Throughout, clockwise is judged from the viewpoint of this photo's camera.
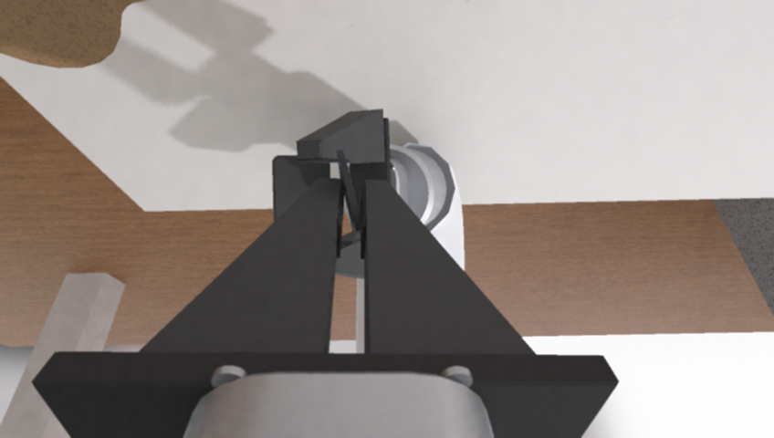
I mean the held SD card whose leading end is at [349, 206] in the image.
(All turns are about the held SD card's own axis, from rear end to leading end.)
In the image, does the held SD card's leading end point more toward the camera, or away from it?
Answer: Away
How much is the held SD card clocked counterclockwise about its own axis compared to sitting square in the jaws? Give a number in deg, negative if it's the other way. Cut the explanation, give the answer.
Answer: 15.6
